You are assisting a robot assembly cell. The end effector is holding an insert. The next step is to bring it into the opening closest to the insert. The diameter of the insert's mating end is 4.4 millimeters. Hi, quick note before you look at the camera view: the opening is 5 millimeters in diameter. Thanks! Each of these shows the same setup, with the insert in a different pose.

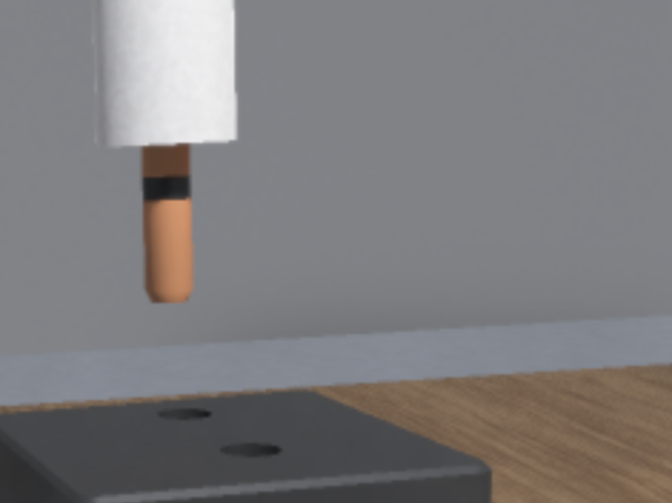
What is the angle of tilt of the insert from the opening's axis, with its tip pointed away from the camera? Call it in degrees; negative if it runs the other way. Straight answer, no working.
-2
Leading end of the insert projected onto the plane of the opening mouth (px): (171, 414)

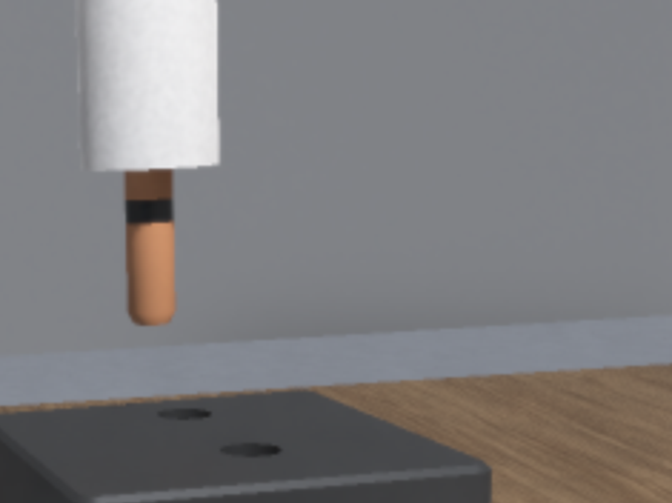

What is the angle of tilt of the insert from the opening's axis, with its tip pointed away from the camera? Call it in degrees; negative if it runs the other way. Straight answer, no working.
-1
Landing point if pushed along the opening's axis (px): (153, 414)

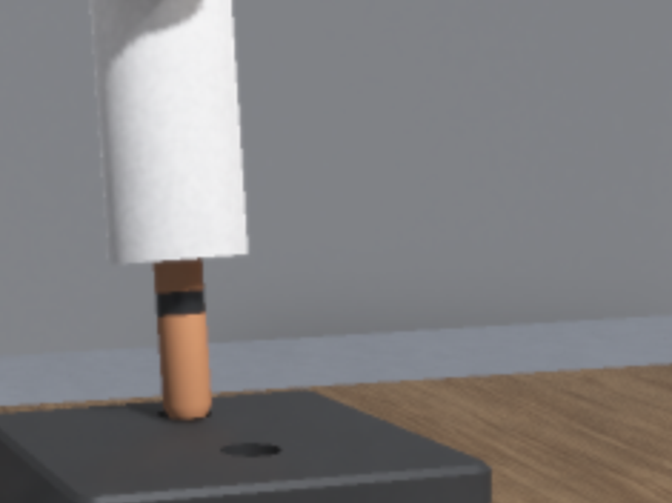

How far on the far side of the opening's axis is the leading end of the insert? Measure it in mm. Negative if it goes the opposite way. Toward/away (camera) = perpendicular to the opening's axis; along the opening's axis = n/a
-2.8

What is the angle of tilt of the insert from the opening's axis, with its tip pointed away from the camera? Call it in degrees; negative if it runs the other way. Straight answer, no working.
-6
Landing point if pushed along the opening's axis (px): (188, 420)
